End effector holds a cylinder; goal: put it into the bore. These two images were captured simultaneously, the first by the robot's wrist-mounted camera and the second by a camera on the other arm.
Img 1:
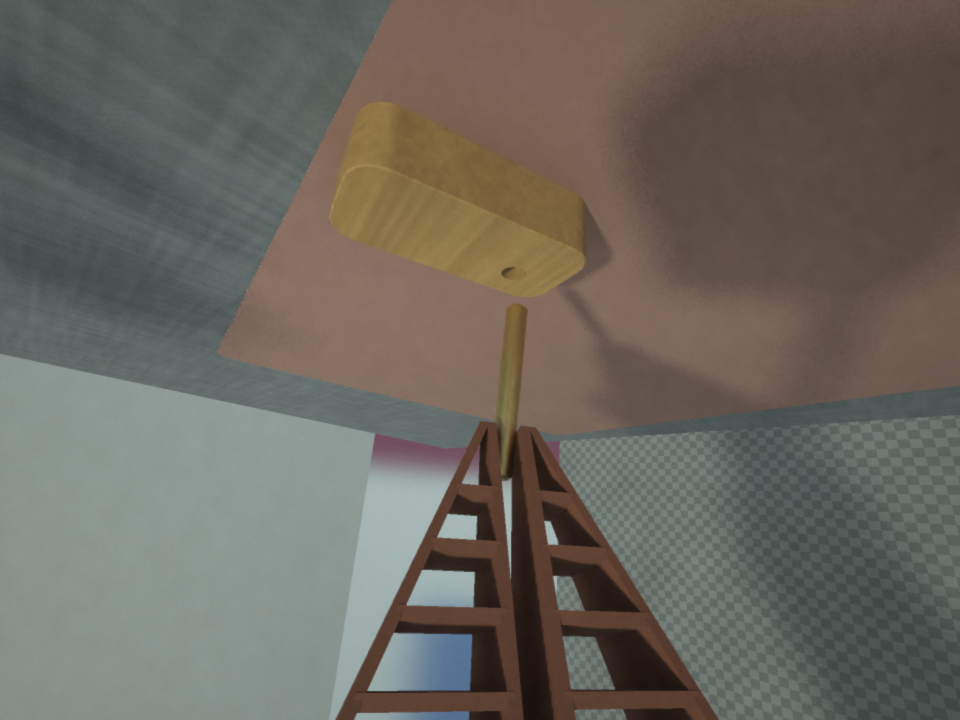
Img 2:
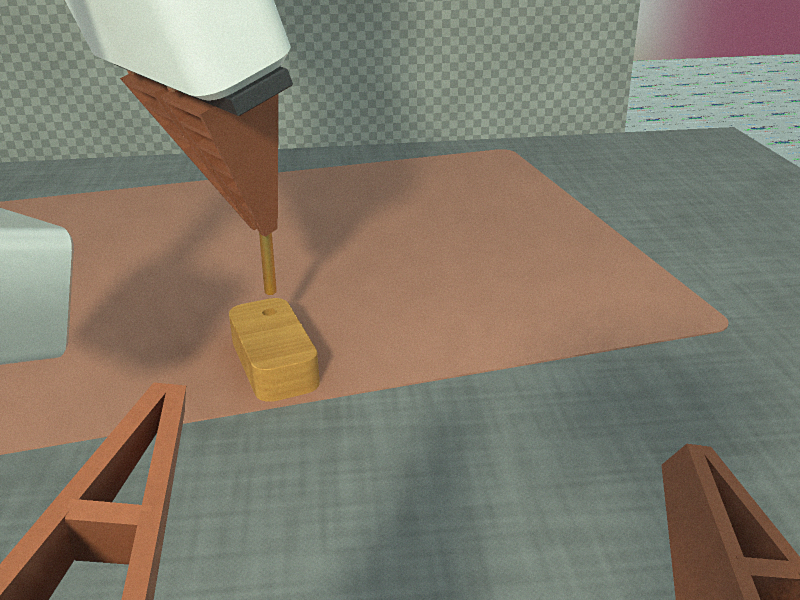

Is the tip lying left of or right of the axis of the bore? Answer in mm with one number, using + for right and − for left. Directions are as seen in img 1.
1.3
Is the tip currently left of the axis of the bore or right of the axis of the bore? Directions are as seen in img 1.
right
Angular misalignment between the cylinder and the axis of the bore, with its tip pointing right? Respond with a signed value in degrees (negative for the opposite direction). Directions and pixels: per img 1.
2
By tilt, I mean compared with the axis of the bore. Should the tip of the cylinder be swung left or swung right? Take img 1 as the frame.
It should be swung left.
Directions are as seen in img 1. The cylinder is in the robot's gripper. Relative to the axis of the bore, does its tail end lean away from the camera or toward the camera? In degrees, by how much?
toward, 1 degree
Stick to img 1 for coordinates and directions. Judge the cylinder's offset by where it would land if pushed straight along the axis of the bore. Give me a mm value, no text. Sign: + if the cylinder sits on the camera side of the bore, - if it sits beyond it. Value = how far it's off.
-3.1
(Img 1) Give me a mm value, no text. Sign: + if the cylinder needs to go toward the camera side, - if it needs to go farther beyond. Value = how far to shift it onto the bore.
3.1
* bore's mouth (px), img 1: [513, 273]
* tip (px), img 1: [517, 307]
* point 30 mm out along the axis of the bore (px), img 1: [506, 396]
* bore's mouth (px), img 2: [269, 312]
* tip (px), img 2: [270, 293]
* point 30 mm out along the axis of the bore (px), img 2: [262, 246]
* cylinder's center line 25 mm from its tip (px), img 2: [266, 238]
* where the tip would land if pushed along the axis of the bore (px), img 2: [272, 308]
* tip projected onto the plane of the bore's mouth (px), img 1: [519, 280]
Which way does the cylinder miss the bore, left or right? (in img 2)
right
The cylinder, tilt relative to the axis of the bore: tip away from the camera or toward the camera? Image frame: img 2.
away
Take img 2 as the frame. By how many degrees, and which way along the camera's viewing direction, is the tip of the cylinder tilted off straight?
2° away from the camera
